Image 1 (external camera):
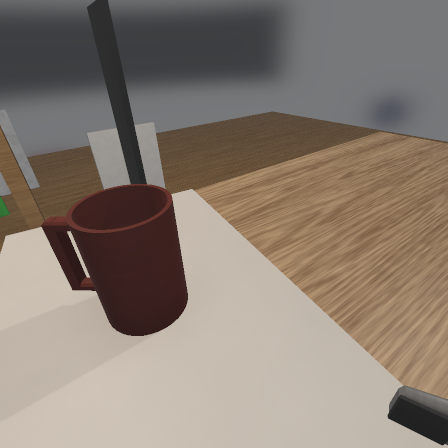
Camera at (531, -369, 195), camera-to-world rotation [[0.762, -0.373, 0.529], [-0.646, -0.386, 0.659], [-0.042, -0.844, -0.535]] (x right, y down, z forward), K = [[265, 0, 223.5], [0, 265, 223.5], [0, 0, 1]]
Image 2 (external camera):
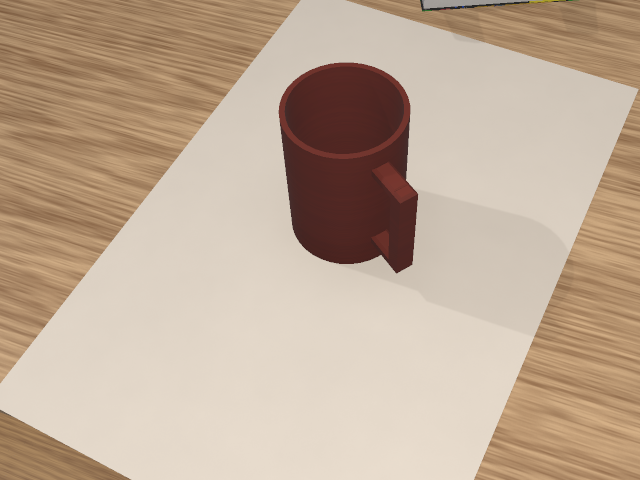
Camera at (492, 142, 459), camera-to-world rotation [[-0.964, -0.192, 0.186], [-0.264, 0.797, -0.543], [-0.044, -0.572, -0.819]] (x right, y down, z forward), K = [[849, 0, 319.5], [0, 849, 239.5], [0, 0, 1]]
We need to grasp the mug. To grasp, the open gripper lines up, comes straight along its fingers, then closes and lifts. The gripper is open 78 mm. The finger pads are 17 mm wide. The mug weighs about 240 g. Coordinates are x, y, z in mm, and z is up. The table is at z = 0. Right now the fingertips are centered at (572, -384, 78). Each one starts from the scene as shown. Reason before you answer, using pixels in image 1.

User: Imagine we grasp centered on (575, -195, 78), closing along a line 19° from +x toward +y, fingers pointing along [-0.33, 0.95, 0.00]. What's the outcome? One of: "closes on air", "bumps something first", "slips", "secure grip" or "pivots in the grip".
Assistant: Open fingertips: (79, 276) and (161, 220)
Their height above the table: 78 mm
Way in: a finger hits the mug at (177, 232).
Answer: bumps something first

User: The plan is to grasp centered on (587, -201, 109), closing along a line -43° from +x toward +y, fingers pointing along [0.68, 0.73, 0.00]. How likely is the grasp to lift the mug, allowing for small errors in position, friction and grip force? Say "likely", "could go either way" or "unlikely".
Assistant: Open fingertips: (81, 205) and (189, 204)
Their height above the table: 109 mm
Way in: a finger hits the mug at (69, 224).
Answer: unlikely
